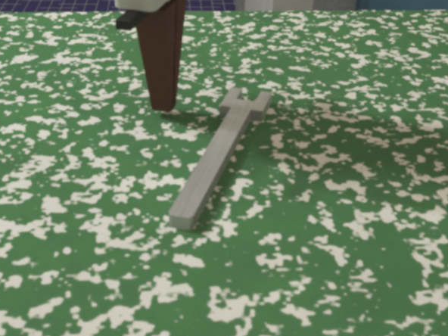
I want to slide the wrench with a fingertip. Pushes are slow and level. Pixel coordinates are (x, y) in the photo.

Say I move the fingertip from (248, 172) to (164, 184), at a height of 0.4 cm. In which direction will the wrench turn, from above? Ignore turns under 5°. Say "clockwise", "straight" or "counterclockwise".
clockwise
